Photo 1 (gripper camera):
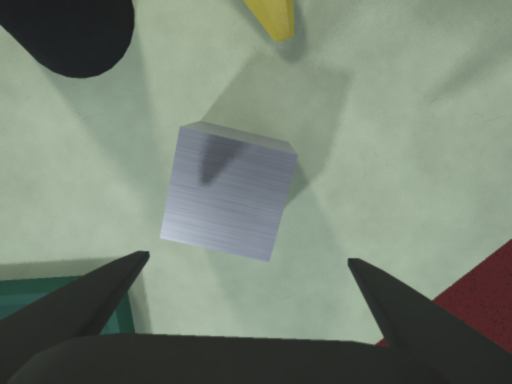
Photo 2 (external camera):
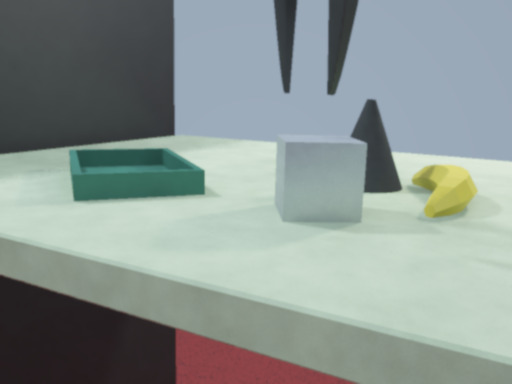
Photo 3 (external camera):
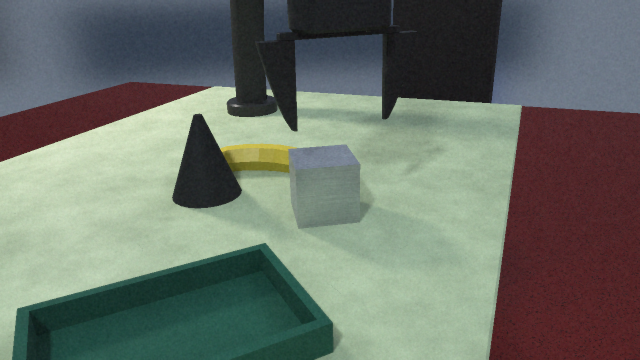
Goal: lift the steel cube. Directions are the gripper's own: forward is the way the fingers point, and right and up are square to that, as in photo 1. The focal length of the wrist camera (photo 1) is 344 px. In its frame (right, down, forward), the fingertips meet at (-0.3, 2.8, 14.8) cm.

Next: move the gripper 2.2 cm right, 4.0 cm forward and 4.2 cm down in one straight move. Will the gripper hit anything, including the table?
No

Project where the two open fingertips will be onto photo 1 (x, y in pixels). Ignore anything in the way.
(212, 293) and (361, 299)

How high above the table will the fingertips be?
5.4 cm

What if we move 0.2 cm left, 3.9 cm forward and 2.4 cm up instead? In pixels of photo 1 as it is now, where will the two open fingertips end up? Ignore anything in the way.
(167, 179) and (330, 185)

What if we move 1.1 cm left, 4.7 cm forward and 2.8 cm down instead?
(158, 263) and (304, 268)
